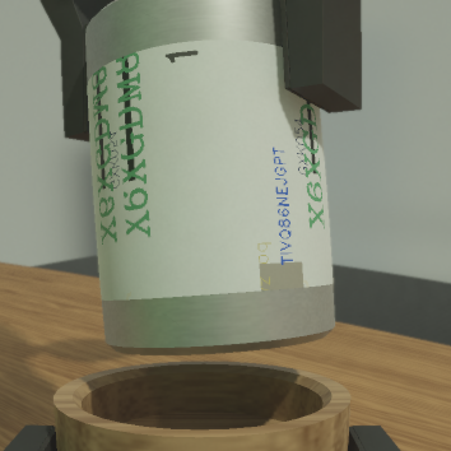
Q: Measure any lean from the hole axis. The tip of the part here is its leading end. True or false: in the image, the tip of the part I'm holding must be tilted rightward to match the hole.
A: False
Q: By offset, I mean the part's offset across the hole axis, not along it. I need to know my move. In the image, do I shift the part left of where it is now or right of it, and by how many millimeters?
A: Left of it, 4.6 mm
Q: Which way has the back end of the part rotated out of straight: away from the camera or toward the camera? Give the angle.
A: Away from the camera, 3°
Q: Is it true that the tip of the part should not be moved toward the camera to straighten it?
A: Yes
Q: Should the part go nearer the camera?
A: Yes
